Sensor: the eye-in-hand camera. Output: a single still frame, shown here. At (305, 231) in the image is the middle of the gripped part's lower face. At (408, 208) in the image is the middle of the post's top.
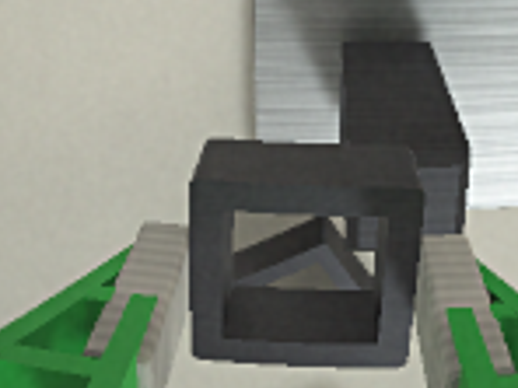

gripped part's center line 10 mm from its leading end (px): (303, 267)
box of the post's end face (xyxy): [358, 166, 460, 248]
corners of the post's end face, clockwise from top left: (361, 168), (460, 166), (452, 245), (358, 248)
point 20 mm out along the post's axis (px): (422, 283)
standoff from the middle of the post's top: 12.7 mm
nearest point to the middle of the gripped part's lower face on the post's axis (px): (417, 253)
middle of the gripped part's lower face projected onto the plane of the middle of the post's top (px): (306, 187)
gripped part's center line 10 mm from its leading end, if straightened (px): (303, 272)

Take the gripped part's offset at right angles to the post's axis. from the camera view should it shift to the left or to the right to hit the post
to the right

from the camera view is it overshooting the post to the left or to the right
to the left

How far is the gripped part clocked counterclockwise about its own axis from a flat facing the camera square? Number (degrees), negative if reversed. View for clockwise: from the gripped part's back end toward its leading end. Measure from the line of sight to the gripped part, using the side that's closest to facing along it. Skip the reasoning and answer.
0

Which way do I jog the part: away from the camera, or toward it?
away

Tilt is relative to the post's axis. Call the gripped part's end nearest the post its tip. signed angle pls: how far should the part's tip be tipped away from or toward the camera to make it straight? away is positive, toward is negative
-5°

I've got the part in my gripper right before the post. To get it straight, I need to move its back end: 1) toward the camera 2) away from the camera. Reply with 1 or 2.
2
